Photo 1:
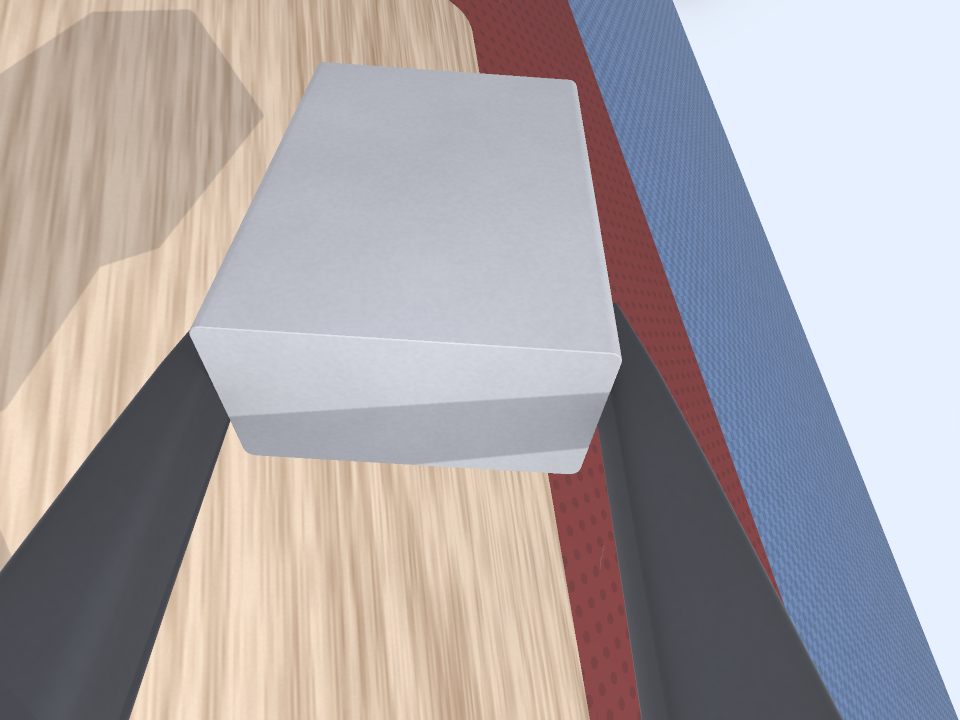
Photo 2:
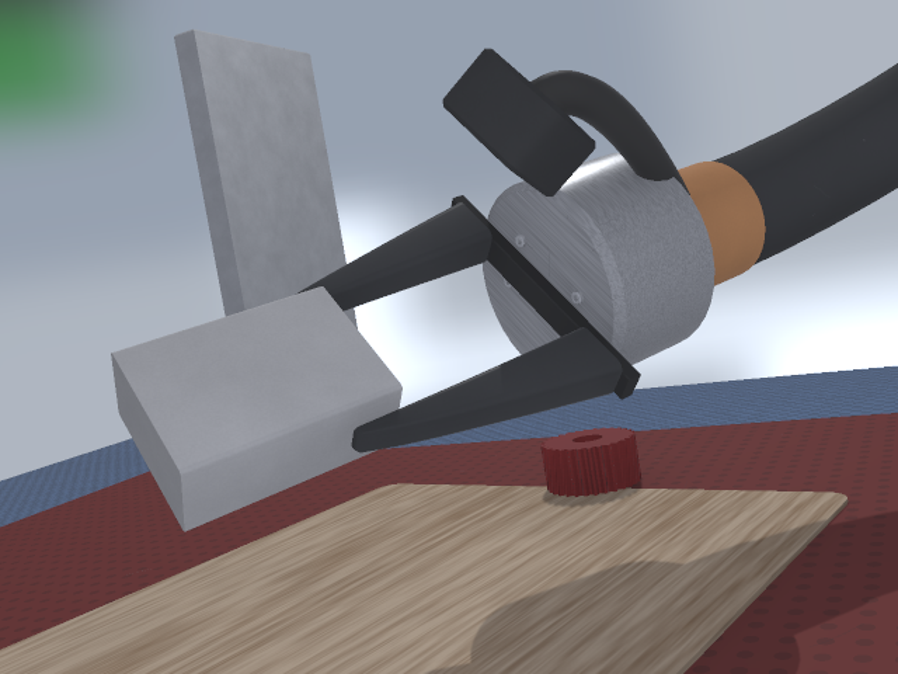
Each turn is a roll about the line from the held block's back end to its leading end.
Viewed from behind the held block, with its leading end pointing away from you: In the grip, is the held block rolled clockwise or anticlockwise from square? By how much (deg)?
2.1 degrees clockwise
